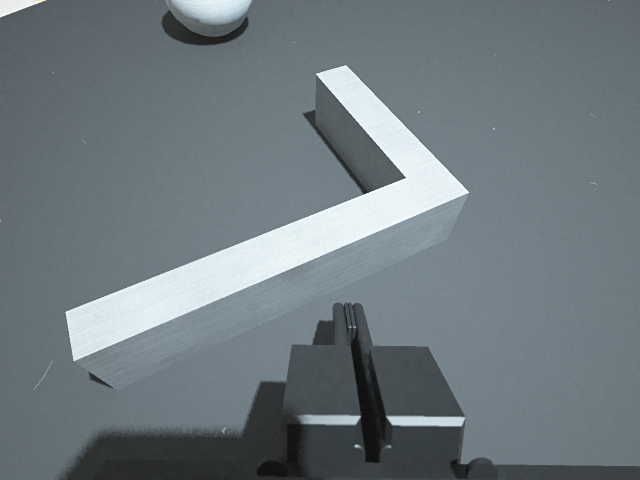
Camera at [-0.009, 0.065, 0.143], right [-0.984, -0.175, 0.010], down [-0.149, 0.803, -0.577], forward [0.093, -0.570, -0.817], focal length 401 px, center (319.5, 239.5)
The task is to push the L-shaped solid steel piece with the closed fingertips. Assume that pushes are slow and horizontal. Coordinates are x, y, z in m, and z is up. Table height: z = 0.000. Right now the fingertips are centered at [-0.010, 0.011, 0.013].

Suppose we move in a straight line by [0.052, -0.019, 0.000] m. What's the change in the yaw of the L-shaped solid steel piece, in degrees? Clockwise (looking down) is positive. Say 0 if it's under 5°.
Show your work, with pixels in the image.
The push goes from [346, 333] to [219, 263].
In the image, it goes mostly left.
The center of mass is at [323, 216].
The push's line passes below the center of mass.
Pushing left, below the center of mass, turns it clockwise.
Answer: 22
